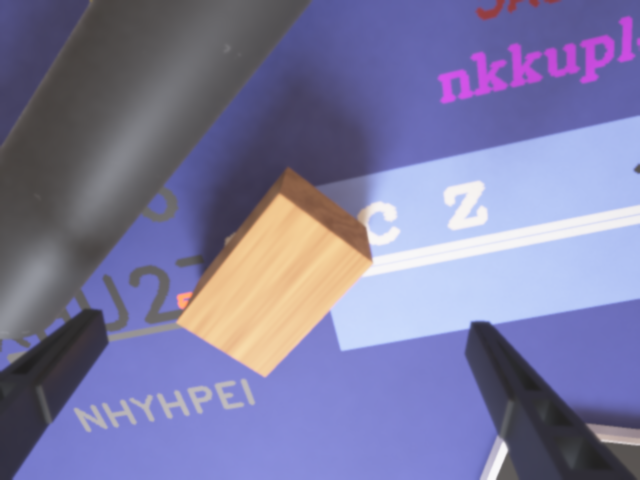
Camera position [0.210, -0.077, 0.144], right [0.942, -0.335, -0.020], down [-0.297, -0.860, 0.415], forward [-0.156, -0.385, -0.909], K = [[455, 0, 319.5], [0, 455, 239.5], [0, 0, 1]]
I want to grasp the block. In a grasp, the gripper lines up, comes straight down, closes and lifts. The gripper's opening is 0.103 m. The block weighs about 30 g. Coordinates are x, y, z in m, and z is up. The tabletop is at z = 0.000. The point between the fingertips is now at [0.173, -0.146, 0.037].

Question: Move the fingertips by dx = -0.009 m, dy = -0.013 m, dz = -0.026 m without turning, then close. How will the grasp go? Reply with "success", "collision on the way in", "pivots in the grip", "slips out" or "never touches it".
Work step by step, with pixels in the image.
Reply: Open fingertips: [137, 318] and [429, 327]
Their height above the table: 0.011 m
Way in: clear.
The fingers overlap it by 0.016 m from their tips.
They meet a corner or a slope.
That's too steep for friction to hold.
Answer: slips out
